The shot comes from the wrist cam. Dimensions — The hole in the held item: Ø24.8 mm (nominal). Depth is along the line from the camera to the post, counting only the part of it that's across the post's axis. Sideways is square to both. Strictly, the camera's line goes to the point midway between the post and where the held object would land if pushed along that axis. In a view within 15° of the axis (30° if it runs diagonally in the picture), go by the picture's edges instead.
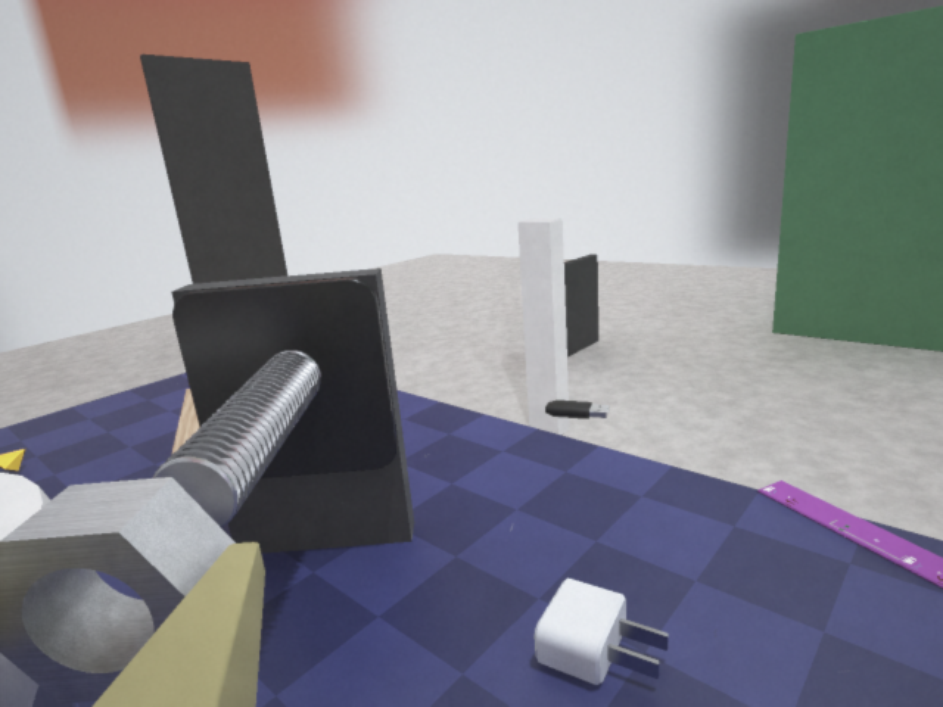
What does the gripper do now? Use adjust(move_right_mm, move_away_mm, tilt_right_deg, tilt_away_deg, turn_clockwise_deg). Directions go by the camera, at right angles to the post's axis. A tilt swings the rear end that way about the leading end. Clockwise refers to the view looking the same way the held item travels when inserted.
adjust(0.2, -0.2, 0, 0, 0)
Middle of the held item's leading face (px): (144, 555)
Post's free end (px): (192, 498)
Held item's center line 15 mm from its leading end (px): (104, 602)
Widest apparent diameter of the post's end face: 85 px
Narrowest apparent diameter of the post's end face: 69 px
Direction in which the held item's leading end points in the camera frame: [-0.01, -0.30, 0.95]
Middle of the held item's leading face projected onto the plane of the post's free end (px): (191, 498)
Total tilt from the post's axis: 0 degrees
